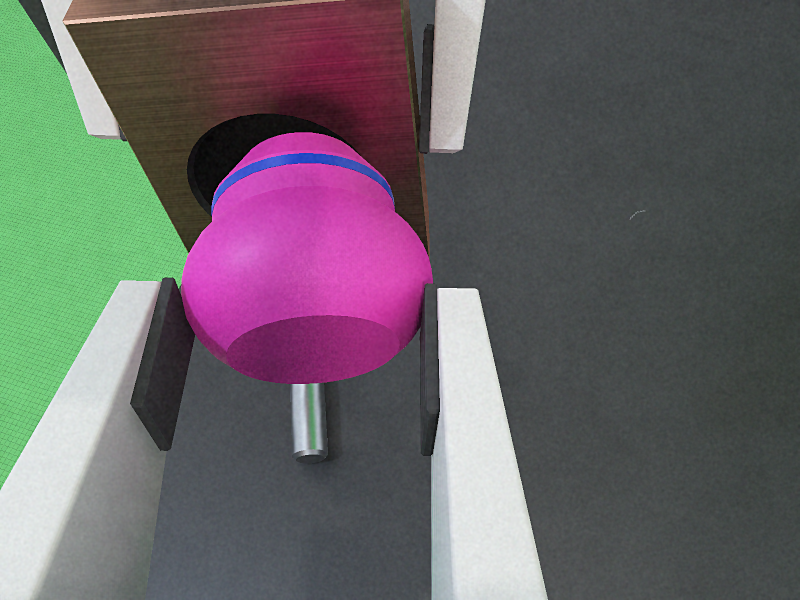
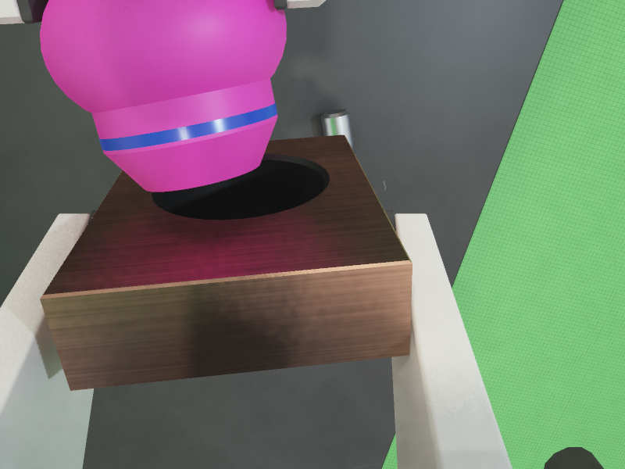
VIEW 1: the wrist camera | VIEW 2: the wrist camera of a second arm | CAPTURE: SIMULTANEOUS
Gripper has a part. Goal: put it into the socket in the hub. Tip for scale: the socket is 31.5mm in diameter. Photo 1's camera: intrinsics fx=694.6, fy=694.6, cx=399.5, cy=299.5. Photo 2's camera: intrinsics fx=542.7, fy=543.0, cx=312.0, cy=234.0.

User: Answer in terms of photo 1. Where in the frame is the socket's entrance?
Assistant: [281, 187]
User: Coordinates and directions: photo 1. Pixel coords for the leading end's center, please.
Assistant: [302, 172]
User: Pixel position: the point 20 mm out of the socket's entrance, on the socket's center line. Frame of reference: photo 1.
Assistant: [268, 273]
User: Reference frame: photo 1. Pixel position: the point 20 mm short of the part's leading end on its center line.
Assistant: [309, 275]
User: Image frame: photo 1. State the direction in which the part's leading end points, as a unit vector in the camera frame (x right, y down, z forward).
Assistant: [-0.12, -0.89, 0.45]
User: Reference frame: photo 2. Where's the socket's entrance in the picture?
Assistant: [241, 182]
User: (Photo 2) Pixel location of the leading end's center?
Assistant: [203, 175]
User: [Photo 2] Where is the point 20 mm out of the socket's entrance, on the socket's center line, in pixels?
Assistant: [229, 74]
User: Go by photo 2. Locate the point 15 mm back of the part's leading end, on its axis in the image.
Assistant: [181, 86]
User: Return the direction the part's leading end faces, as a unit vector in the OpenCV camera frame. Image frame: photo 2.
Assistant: [0.18, 0.94, 0.30]
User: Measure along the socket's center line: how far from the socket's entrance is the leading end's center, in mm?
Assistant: 4.8 mm
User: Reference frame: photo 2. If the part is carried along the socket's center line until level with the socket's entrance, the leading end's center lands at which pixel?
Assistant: [207, 200]
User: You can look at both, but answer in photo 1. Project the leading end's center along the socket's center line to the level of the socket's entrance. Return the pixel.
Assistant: [304, 152]
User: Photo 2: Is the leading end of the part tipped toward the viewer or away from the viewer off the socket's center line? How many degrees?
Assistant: 10 degrees toward
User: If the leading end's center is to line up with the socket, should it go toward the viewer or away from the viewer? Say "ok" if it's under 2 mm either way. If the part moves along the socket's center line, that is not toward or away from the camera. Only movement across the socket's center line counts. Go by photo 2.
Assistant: Away
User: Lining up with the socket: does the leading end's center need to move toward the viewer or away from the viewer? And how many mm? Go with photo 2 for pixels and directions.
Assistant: 7.2 mm away
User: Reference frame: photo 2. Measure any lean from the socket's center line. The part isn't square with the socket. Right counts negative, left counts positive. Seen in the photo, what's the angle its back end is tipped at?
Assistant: 5°
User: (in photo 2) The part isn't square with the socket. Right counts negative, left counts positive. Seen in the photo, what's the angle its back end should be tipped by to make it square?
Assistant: -5°
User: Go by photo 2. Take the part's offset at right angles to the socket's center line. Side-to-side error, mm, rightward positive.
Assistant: -6.7 mm
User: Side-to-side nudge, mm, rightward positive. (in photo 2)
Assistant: 6.7 mm
